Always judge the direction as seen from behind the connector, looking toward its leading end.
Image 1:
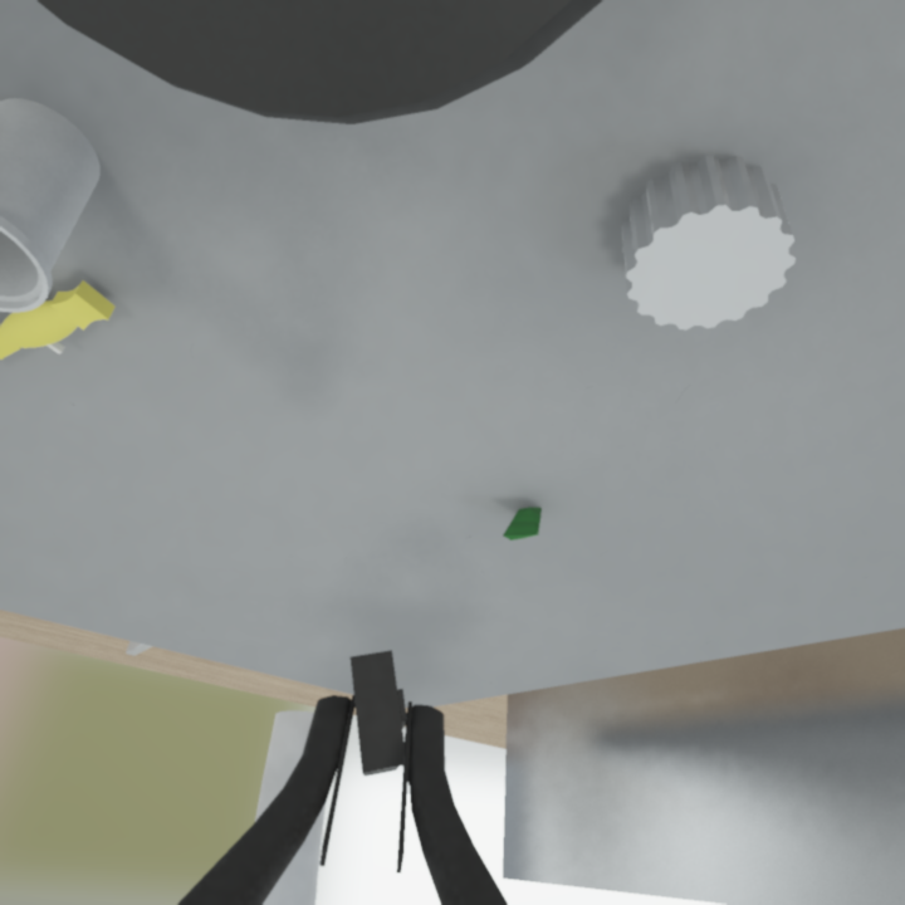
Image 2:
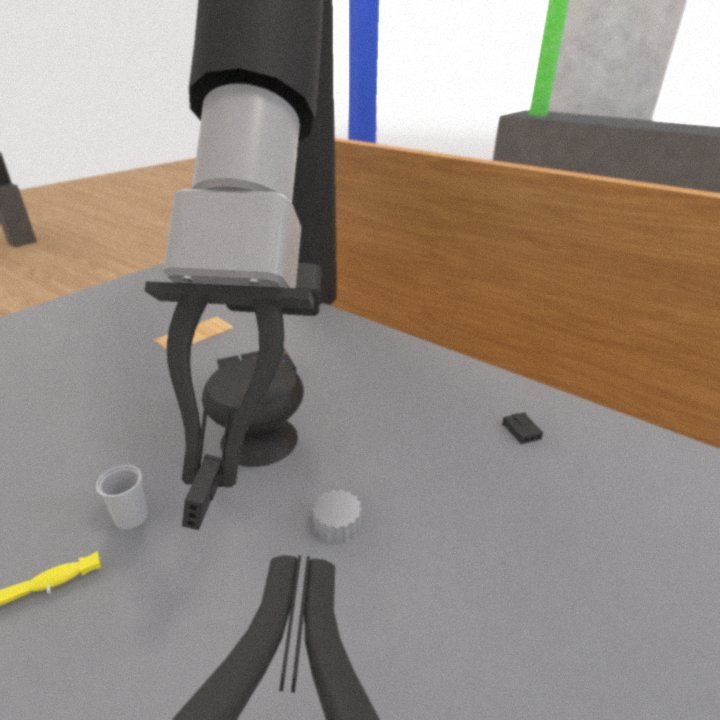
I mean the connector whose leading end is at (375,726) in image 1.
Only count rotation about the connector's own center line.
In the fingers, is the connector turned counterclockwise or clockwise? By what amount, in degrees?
15° counterclockwise
